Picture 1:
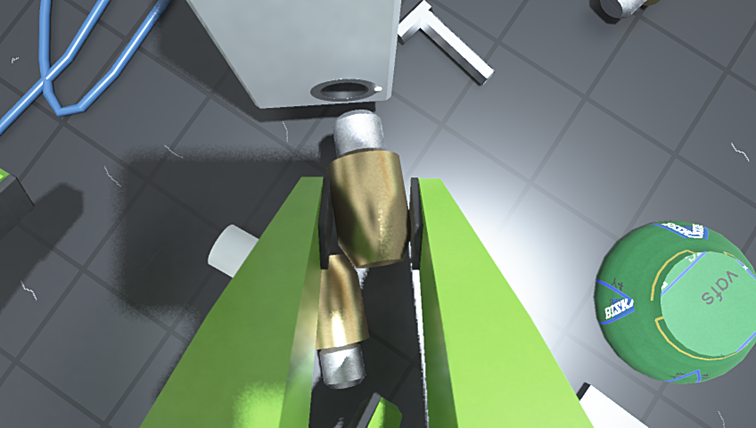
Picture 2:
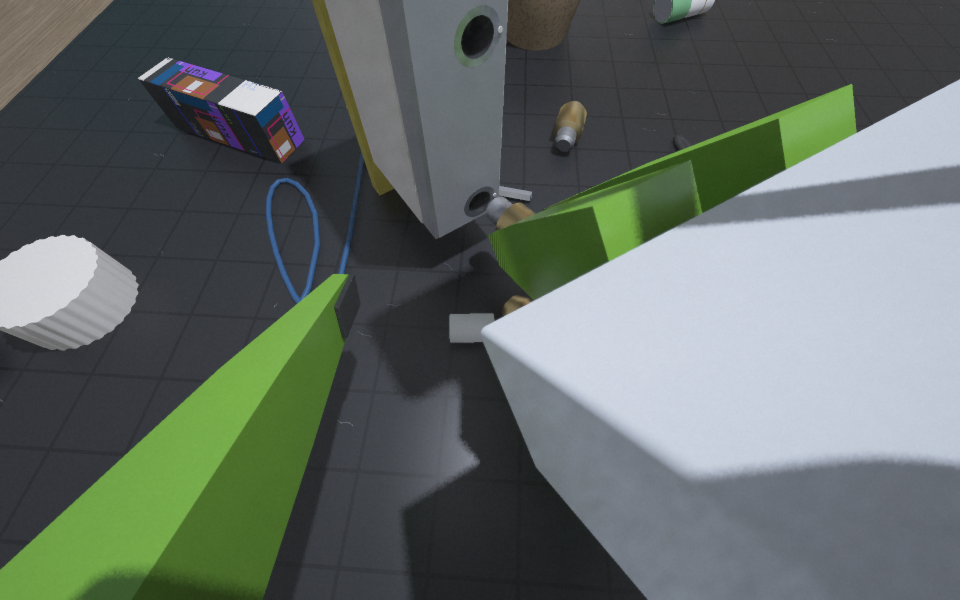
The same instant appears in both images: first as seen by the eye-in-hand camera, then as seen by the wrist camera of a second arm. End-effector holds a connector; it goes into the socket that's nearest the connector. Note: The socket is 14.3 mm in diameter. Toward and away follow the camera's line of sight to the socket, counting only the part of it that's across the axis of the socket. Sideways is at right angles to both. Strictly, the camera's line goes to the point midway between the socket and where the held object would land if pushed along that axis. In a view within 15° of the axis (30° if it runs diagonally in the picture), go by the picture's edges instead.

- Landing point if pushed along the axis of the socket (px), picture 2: [483, 195]
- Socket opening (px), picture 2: [479, 202]
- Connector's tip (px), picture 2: [493, 206]
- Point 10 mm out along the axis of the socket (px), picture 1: [346, 123]
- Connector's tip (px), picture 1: [355, 116]
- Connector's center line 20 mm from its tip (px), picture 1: [366, 183]
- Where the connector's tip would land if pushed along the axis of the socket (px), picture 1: [353, 86]
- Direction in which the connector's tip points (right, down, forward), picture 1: [-0.16, -0.97, 0.19]
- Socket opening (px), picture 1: [344, 90]

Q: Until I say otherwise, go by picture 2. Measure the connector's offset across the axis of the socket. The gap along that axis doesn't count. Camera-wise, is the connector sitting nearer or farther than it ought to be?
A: nearer

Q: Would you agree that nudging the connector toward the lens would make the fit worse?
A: Yes
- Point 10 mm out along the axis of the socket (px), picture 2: [490, 213]

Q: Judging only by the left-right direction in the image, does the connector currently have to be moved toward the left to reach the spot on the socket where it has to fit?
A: Yes

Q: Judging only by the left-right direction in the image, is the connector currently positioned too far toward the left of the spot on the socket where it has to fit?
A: No

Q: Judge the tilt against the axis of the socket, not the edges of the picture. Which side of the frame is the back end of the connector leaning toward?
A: Right
